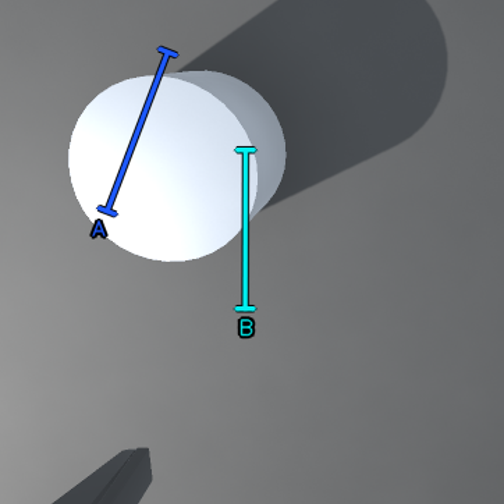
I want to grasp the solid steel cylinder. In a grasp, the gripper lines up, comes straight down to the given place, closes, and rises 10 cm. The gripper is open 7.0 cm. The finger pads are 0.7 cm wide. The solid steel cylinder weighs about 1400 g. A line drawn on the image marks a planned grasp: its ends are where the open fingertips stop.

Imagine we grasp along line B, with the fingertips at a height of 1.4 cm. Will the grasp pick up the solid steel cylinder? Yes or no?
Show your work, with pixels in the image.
Open fingertips: (245, 308) and (245, 150)
Way in: a finger hits the solid steel cylinder at (209, 160).
Answer: No
